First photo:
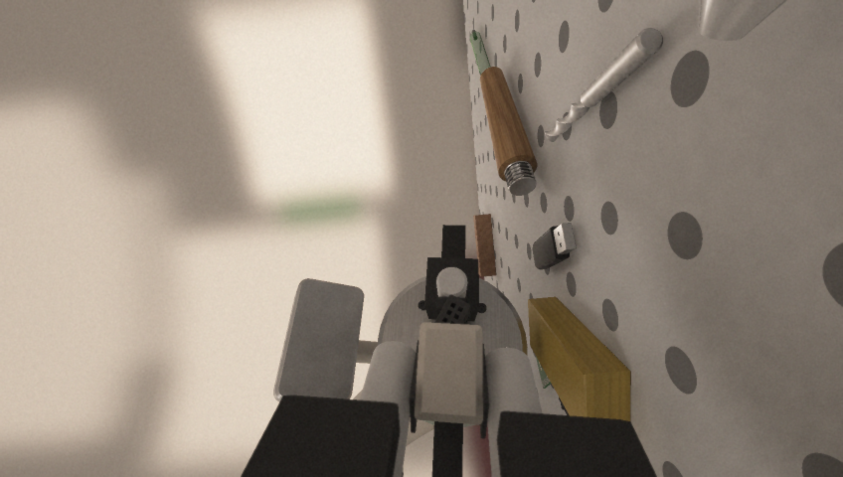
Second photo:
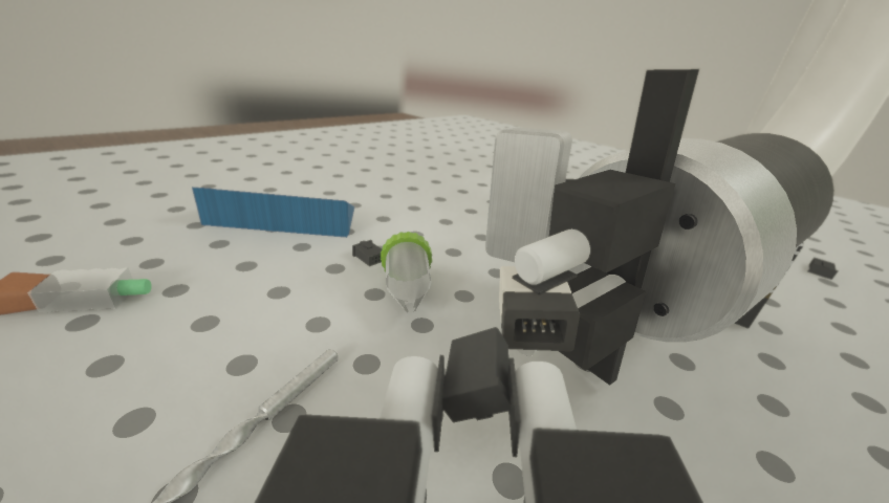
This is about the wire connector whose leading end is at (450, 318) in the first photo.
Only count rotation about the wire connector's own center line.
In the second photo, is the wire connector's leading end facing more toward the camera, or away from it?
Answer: Away

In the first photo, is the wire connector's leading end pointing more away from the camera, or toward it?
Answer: Toward

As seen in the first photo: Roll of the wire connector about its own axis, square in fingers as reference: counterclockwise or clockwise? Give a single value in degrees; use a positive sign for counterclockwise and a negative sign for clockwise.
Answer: -27

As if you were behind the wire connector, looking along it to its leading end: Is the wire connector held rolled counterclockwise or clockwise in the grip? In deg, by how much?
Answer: 27° counterclockwise

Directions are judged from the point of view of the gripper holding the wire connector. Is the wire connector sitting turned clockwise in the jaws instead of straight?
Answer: No

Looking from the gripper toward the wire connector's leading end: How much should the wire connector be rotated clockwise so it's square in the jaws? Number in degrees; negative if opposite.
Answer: 27
